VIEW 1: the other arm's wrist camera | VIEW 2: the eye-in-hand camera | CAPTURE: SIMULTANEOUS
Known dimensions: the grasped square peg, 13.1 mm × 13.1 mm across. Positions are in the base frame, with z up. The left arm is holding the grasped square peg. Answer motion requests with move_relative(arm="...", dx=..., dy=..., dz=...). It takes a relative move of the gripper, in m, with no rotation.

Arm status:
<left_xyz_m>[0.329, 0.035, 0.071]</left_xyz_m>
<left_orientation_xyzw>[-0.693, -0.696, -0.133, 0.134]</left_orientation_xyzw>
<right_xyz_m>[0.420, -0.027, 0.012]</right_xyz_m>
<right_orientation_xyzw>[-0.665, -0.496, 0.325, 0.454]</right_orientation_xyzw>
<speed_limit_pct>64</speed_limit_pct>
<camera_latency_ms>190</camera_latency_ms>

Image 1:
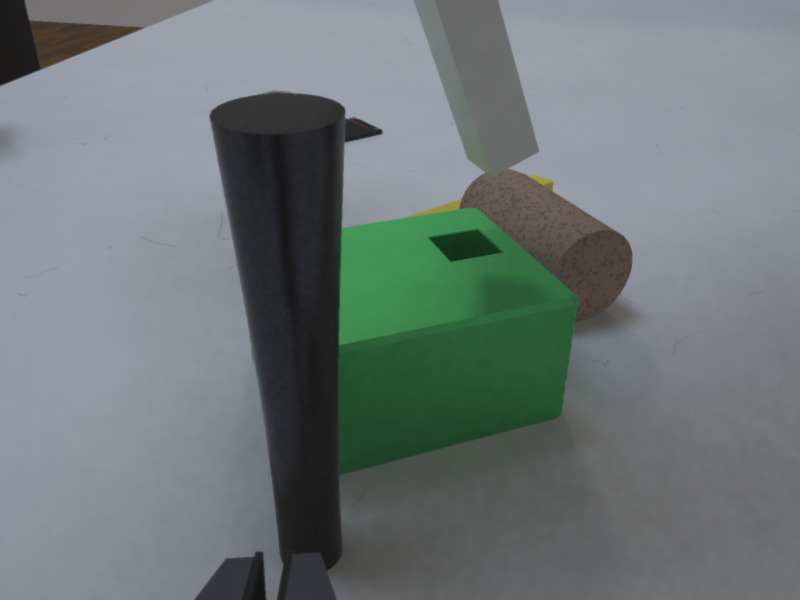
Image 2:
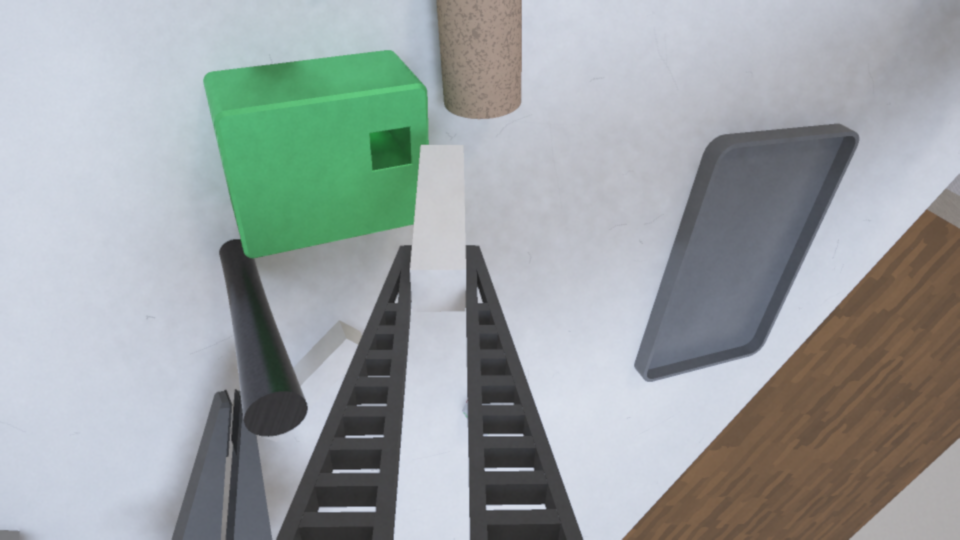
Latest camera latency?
190 ms
